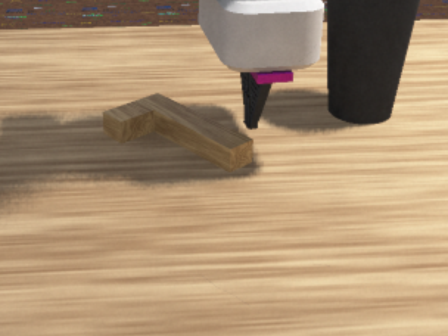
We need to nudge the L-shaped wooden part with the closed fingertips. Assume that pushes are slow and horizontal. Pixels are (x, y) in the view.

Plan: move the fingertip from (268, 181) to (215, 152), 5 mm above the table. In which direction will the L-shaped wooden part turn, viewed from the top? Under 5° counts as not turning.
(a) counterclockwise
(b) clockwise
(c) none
c
